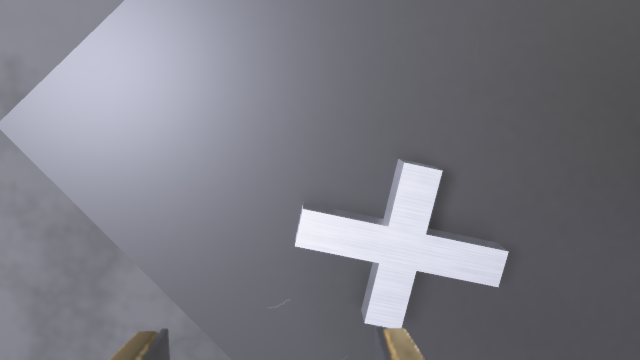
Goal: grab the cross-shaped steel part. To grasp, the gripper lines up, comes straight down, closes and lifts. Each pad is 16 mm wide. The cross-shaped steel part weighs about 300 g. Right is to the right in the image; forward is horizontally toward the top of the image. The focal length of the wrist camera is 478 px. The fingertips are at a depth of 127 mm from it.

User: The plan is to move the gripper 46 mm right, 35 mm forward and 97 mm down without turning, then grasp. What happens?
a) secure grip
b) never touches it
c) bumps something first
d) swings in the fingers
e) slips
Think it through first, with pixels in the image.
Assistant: Open fingertips: [330, 170] and [448, 170]
Their height above the table: 7 mm
Way in: clear.
The fingers overlap it by 7 mm from their tips.
Width at the pads: 18 mm
Once gripped, the pads press on it head-on.
Weight: about 300 g
Center of mass: [399, 244], 34 mm horizontally from the middle of where it's gripped
The pads can hold that.
Answer: a

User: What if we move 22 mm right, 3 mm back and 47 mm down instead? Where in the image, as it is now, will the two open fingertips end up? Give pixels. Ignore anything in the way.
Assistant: [267, 295] and [416, 294]

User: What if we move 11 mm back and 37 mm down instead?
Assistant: [202, 328] and [359, 326]
